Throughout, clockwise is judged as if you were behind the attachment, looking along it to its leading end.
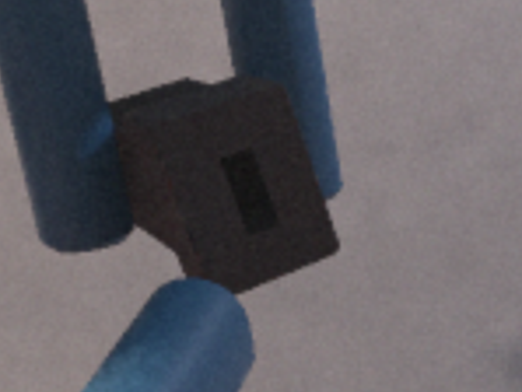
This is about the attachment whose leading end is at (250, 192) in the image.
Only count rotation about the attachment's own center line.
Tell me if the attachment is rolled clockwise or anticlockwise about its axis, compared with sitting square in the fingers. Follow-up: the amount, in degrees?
10° clockwise
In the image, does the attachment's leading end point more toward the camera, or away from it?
toward
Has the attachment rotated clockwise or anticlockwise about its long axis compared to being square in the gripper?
clockwise
